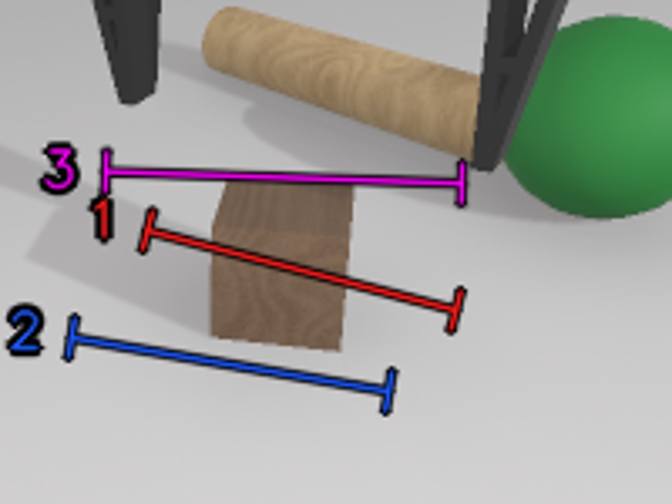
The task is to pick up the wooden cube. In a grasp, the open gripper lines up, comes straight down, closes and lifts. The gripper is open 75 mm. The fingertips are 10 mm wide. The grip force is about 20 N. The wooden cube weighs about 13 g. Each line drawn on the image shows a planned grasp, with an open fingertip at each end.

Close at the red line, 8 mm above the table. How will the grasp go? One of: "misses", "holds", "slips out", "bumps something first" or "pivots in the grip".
holds
